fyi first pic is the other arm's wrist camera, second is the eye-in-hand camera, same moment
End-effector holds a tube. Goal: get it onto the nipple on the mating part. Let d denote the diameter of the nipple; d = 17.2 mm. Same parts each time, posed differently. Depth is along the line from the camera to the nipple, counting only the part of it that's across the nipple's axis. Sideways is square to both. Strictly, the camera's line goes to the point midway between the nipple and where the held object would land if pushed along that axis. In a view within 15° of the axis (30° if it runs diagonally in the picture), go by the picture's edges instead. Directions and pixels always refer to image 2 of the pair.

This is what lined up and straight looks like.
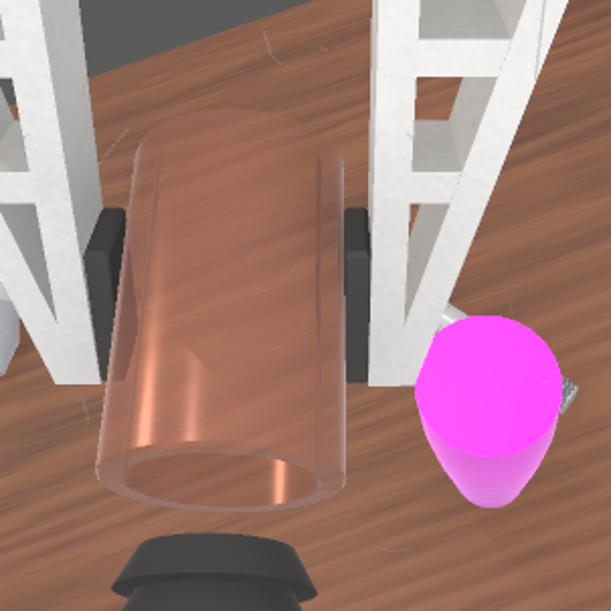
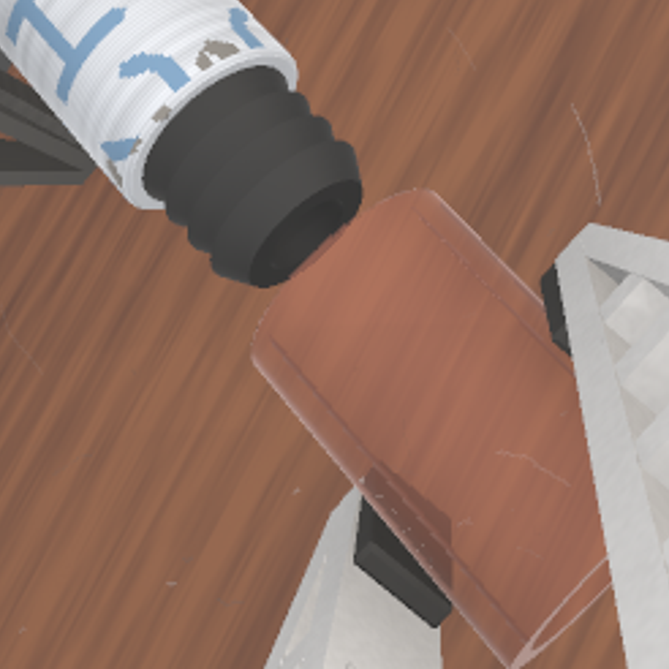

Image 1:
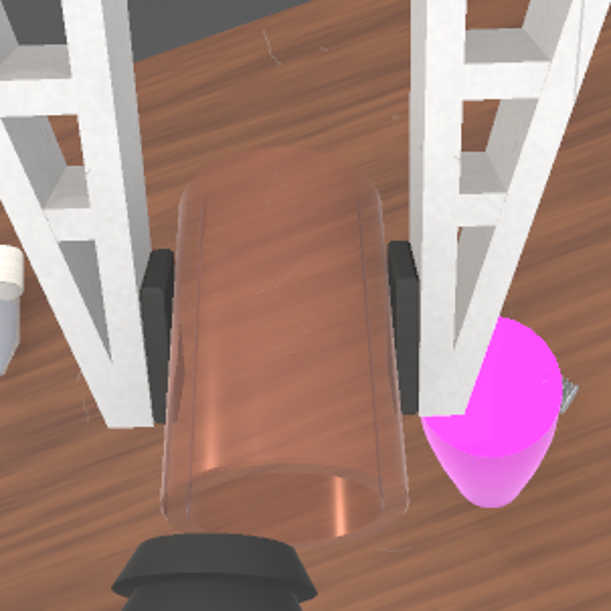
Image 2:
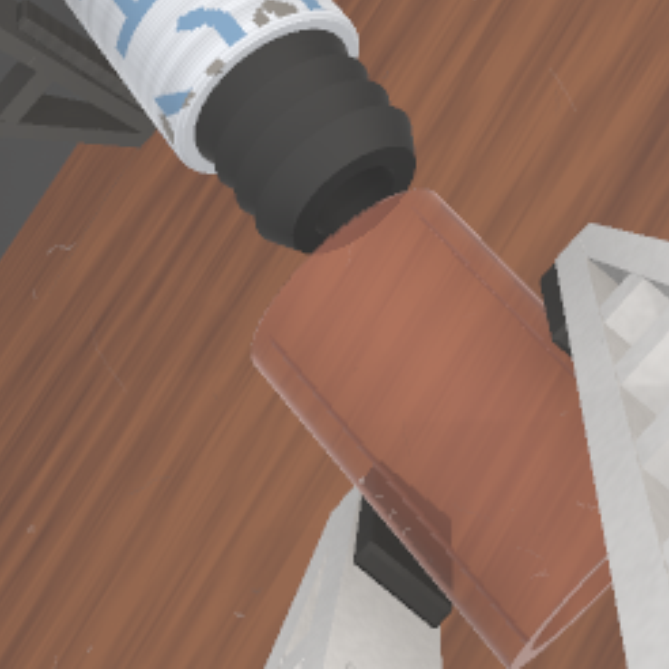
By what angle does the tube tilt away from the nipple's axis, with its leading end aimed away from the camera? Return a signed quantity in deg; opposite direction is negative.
-5

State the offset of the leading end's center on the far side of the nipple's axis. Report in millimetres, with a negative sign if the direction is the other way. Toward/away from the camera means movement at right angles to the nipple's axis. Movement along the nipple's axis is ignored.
3.4

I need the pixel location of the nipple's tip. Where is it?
(355,201)

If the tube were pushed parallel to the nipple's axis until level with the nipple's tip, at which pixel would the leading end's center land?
(324,248)

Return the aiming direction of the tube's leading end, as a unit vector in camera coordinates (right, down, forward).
[-0.65, -0.61, 0.44]

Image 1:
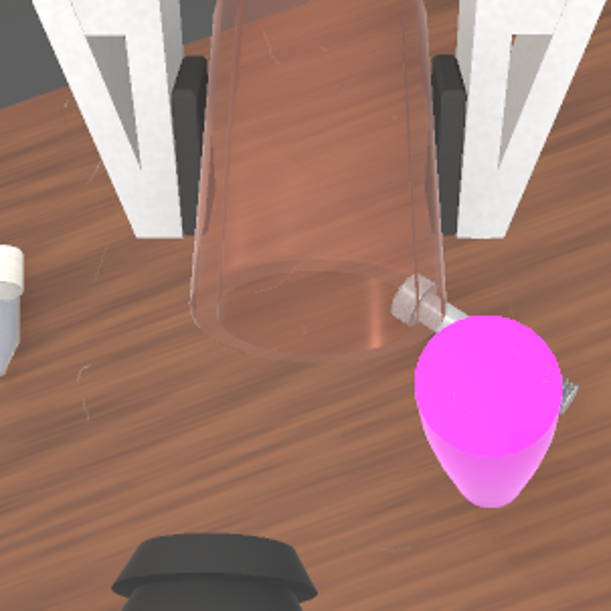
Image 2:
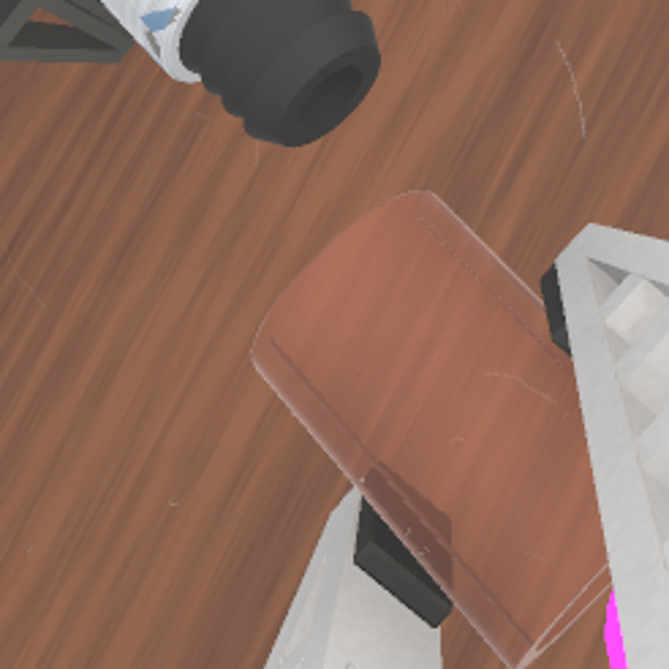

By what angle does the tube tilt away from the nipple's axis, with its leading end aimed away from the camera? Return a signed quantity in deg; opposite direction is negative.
0

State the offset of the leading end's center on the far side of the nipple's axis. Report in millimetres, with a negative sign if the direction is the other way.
-7.4

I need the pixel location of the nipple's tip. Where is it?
(330,97)

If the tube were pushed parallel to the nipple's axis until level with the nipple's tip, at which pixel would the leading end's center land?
(229,151)

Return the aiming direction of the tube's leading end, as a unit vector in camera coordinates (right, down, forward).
[-0.66, -0.62, 0.42]

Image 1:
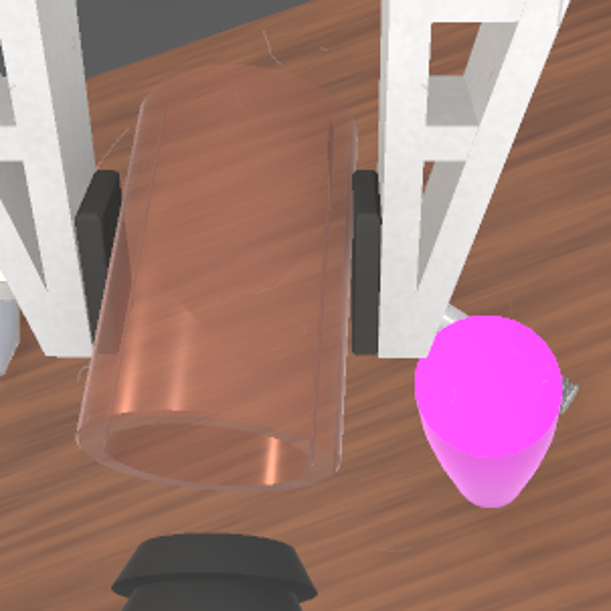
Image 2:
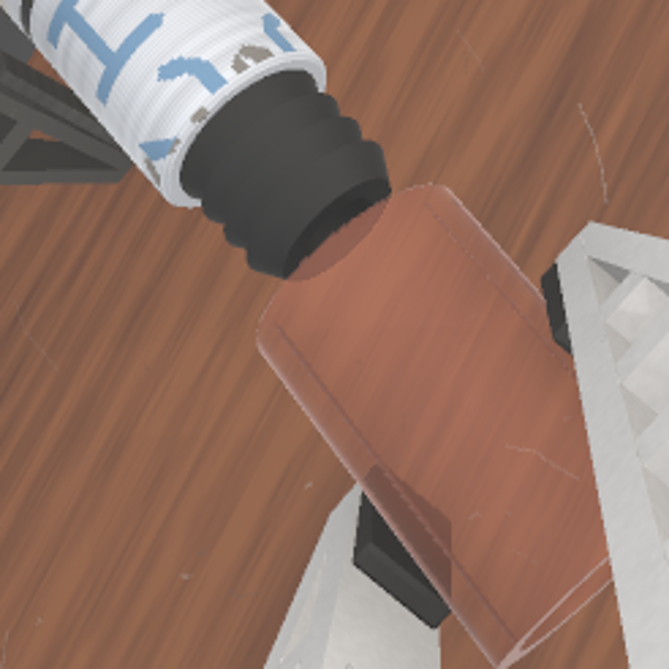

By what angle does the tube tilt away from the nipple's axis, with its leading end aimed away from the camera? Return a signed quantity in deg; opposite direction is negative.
-1

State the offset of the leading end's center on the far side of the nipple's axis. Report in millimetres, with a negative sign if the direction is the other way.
-6.1

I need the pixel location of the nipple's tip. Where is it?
(338,230)

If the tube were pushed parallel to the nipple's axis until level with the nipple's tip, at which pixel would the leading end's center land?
(312,222)

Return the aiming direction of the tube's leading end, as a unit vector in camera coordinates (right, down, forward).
[-0.61, -0.66, 0.44]

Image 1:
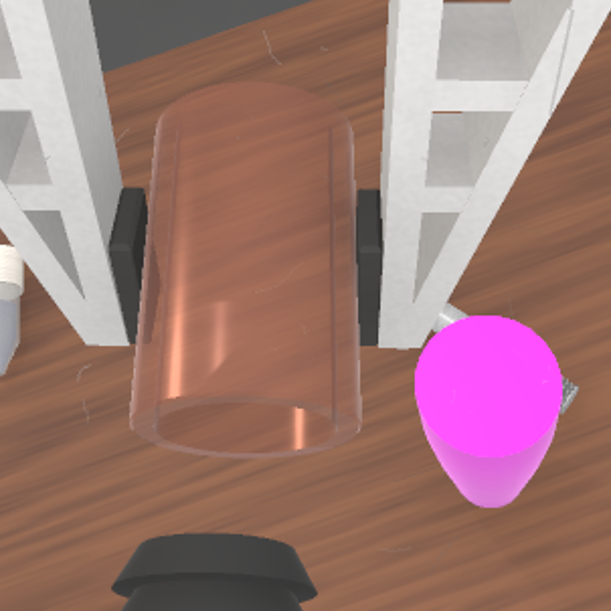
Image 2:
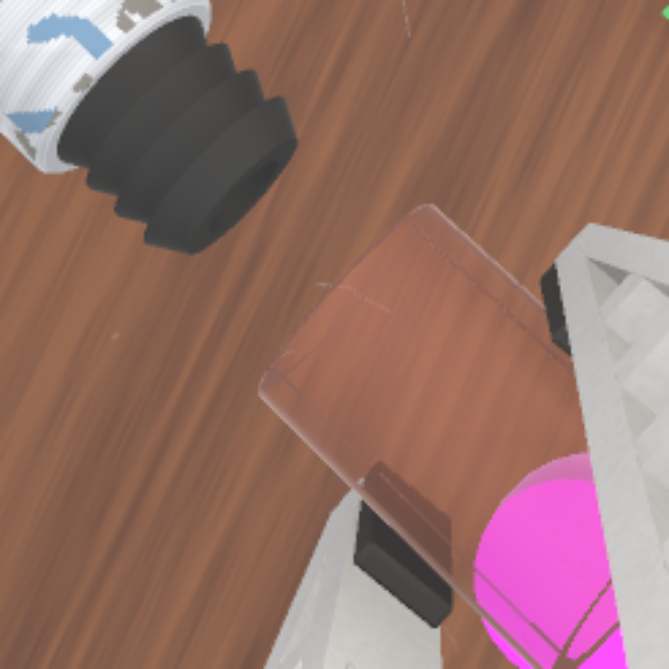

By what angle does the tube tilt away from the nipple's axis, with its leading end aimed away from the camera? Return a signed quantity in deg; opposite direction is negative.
2

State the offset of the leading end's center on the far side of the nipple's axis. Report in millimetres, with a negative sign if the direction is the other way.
4.7

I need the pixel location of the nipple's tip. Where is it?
(243,196)

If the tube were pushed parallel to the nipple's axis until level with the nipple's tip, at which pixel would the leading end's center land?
(249,205)

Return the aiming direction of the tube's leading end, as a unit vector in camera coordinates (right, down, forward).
[-0.73, -0.63, 0.25]
